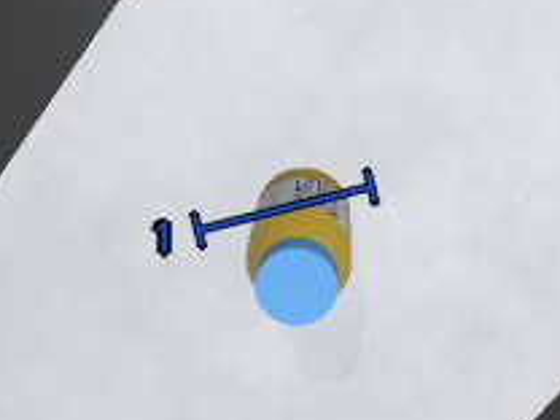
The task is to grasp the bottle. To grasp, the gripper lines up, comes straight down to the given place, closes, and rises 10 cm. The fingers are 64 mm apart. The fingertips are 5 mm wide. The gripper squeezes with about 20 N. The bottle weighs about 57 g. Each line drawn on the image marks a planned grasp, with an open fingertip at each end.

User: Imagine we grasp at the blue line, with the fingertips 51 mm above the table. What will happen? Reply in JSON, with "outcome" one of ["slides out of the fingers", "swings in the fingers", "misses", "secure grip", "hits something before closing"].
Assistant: {"outcome": "slides out of the fingers"}
